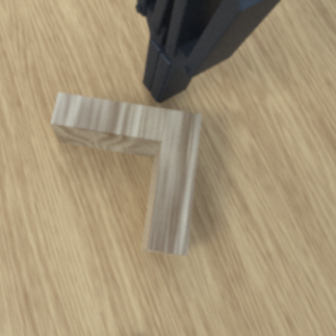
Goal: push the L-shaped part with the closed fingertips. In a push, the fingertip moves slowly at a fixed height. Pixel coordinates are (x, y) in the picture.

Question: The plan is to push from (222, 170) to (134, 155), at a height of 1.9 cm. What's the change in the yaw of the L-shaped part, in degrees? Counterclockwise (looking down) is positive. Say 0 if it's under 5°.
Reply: 0

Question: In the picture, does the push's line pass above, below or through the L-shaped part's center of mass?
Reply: Through it

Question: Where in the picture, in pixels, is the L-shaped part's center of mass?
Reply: (142, 157)
